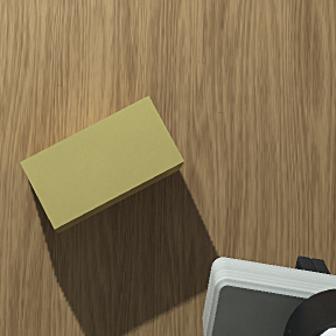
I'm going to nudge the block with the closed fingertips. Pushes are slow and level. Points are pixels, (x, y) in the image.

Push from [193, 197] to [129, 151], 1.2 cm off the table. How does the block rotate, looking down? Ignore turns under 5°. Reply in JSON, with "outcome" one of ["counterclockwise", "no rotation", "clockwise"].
{"outcome": "counterclockwise"}
